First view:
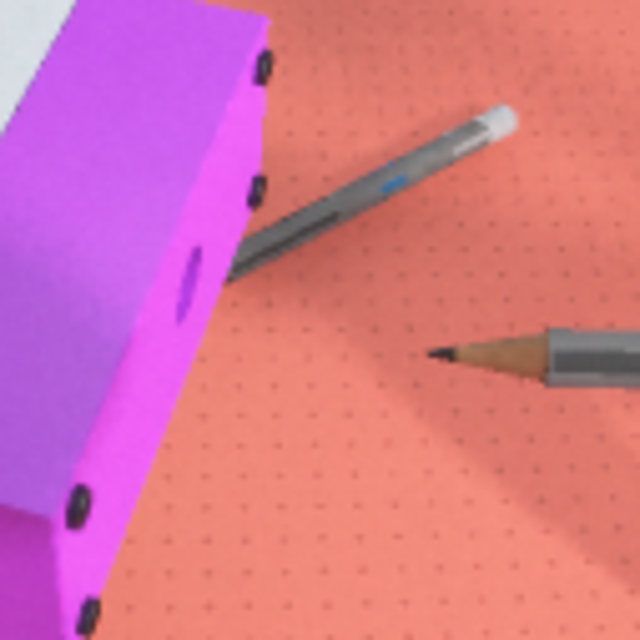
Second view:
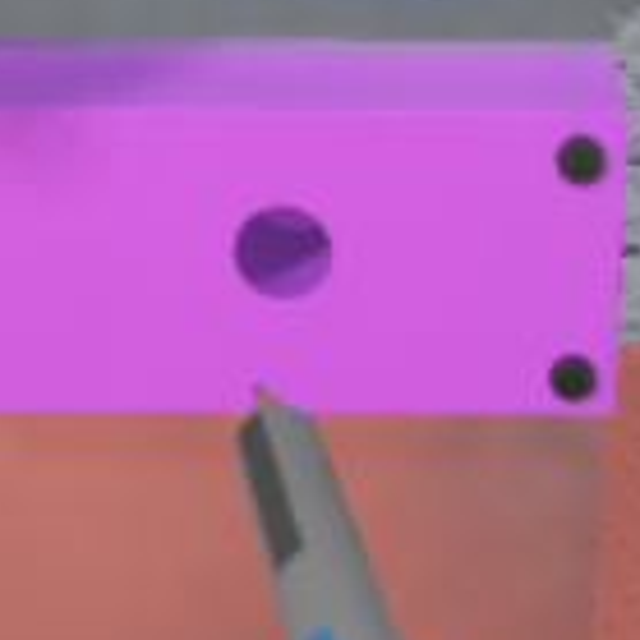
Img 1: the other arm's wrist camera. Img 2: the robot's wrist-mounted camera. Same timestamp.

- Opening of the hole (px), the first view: (188, 285)
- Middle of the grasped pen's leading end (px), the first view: (426, 353)
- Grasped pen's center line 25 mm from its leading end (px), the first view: (601, 359)
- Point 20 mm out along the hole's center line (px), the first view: (323, 317)
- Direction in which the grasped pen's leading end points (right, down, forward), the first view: [-0.99, -0.04, 0.11]
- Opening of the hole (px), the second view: (283, 253)
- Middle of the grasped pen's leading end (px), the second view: (258, 387)
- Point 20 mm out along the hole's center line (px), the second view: (270, 313)
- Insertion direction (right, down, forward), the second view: [0.00, -0.42, 0.91]
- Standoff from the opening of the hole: 35 mm
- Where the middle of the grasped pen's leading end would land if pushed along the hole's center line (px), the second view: (282, 270)
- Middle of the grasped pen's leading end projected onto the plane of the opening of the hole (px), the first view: (188, 295)
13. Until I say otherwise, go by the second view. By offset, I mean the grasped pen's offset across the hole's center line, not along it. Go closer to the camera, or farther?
Closer.
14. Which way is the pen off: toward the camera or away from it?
Away from the camera, 2 mm.
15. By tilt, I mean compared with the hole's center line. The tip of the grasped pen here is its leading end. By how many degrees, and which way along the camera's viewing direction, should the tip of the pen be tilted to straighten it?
7° toward the camera
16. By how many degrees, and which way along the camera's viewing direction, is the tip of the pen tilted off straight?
7° away from the camera
